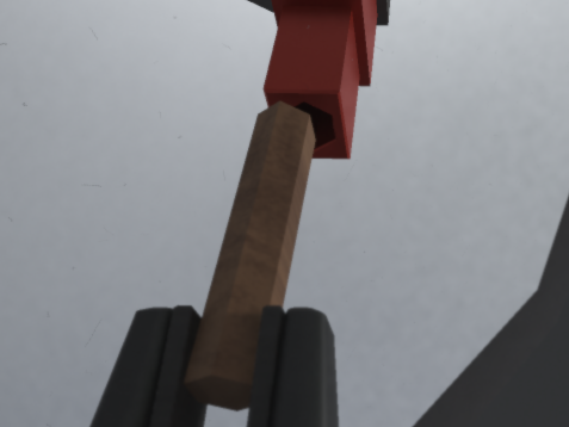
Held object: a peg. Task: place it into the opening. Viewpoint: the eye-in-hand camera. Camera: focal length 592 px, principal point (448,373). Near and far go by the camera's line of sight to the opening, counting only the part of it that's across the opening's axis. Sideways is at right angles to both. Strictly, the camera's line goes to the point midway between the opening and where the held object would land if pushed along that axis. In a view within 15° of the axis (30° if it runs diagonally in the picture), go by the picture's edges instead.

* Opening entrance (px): (308,127)
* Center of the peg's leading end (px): (287,127)
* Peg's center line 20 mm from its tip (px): (265,219)
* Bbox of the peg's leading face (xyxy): [258, 102, 314, 149]
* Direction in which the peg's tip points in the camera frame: [0.02, -0.87, 0.49]
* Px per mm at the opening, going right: 6.1

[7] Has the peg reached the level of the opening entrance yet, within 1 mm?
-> No
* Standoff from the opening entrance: 7 mm
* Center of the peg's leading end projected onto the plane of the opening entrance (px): (292,100)
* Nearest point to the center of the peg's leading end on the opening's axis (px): (304,154)

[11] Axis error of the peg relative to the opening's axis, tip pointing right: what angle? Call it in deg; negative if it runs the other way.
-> 1

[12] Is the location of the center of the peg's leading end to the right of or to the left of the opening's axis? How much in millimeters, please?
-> 3 mm left

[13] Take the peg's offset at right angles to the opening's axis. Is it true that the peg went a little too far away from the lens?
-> No
